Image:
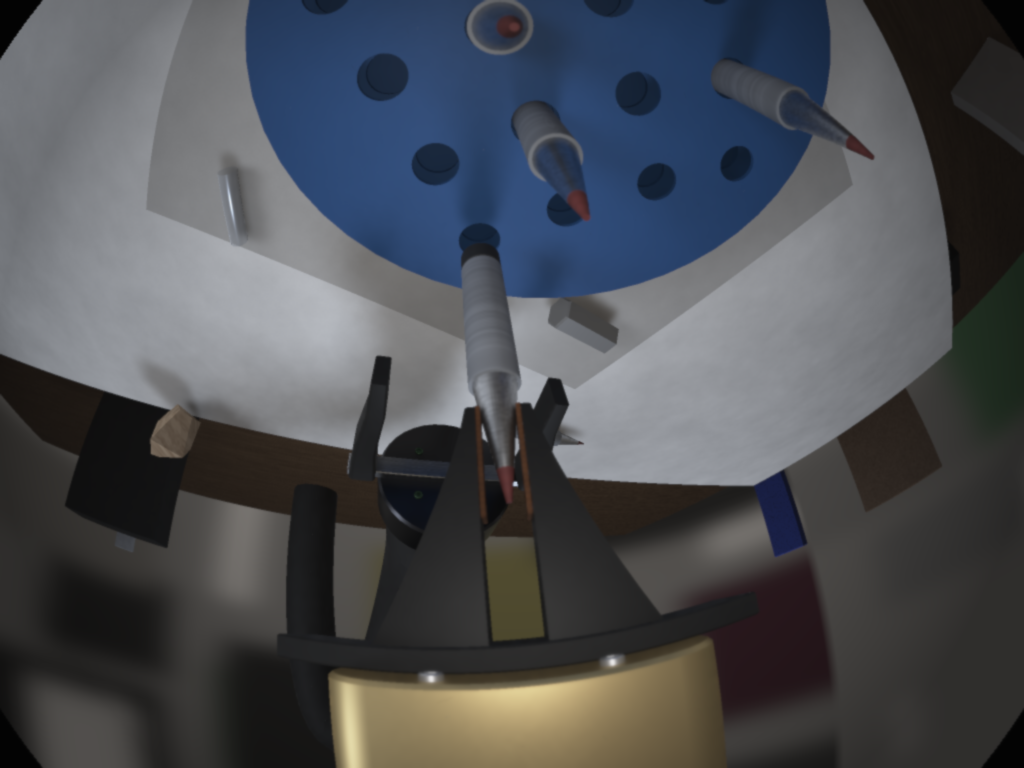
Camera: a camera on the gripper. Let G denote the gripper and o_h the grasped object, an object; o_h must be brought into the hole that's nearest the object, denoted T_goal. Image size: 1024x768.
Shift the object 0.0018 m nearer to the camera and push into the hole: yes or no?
No. That move goes the wrong way. Shift the object 0.0018 m further from the camera. Then guide it straight in.
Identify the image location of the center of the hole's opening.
(479, 240)
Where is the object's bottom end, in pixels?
(480, 257)
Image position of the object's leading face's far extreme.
(480, 270)
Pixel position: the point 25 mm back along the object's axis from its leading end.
(484, 294)
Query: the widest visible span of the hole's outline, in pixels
42 px
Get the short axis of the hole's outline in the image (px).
34 px
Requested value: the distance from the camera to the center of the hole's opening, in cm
17.9 cm
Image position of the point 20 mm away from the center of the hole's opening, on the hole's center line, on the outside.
(480, 265)
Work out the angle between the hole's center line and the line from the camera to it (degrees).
33 degrees
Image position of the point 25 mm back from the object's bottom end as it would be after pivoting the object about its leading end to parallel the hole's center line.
(482, 294)
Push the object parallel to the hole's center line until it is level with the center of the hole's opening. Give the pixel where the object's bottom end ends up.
(479, 237)
